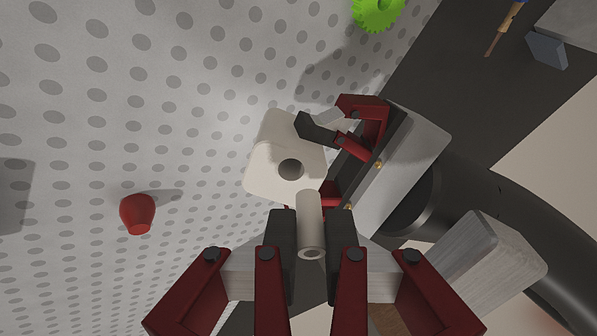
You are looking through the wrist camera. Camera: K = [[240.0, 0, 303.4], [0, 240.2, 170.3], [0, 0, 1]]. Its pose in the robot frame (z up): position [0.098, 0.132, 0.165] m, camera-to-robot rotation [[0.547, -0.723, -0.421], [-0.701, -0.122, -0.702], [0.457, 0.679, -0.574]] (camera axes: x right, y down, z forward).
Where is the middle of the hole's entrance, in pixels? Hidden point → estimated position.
(291, 170)
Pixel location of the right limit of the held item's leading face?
(320, 196)
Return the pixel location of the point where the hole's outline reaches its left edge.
(277, 170)
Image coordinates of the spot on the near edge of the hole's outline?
(290, 158)
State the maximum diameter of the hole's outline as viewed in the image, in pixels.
27 px
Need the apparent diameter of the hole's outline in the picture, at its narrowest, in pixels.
23 px
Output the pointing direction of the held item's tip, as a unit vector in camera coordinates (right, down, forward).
[-0.04, -0.73, 0.69]
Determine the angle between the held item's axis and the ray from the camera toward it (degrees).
53°
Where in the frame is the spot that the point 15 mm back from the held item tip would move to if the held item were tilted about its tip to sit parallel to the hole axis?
(309, 222)
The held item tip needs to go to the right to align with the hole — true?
no
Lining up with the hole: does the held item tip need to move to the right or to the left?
left
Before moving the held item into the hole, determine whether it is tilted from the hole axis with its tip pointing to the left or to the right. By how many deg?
left, 1°
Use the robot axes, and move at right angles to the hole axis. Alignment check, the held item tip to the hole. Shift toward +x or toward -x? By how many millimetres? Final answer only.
-x, 3.7 mm
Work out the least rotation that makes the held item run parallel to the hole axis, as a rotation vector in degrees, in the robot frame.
[-9, 11, -6]
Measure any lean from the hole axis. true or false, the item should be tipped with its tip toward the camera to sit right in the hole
false
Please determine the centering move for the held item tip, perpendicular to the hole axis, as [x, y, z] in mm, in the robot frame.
[-3.7, 5.1, -3.1]
